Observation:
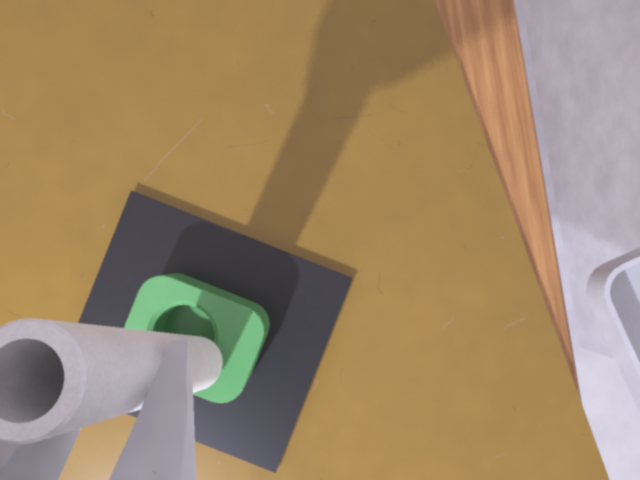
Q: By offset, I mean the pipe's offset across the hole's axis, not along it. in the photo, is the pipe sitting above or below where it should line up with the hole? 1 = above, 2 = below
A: 2
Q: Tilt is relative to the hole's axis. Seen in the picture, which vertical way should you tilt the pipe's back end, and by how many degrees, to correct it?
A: Down, 9.9°
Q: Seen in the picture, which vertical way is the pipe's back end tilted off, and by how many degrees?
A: Up, 9.9°
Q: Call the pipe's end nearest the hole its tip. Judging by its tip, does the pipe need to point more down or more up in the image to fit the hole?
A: up
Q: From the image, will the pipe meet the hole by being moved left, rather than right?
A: Yes
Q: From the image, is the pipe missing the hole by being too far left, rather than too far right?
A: No
